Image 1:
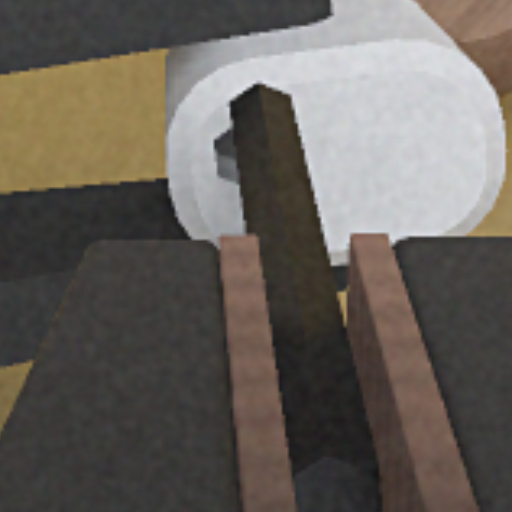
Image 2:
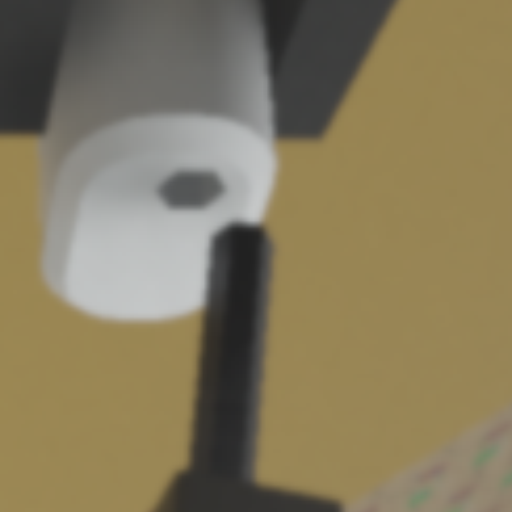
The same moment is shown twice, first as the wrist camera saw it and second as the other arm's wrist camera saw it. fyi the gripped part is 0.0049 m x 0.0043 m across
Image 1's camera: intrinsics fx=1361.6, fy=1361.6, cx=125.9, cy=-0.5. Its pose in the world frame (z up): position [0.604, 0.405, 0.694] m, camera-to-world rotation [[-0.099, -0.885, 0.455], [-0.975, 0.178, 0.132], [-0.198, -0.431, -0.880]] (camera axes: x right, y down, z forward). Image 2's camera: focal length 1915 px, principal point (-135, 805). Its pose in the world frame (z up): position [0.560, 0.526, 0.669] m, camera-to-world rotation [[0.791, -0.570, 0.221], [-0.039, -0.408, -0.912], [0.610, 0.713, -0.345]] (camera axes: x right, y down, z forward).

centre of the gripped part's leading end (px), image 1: (261, 112)
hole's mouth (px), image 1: (248, 154)
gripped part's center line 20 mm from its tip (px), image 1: (287, 259)
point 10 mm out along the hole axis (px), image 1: (258, 201)
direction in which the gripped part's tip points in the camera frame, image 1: [0.02, -0.33, 0.94]
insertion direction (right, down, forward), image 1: [0.02, -0.19, 0.98]
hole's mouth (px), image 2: (191, 190)
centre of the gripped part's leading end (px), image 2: (242, 236)
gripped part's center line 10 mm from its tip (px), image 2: (232, 347)
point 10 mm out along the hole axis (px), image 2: (198, 302)
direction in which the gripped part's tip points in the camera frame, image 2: [0.14, -0.92, 0.35]
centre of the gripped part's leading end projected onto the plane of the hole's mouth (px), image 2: (239, 200)
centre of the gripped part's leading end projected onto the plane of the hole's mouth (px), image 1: (257, 100)

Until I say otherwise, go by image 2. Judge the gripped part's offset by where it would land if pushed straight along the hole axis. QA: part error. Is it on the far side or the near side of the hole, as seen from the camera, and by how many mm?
Far side, 2.0 mm

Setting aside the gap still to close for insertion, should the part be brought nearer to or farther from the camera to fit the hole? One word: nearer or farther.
nearer

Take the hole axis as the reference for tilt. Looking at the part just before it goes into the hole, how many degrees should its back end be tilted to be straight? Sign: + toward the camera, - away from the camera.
-3°

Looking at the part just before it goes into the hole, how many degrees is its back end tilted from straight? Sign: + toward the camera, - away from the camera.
+3°

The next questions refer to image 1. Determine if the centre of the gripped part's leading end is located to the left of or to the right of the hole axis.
right
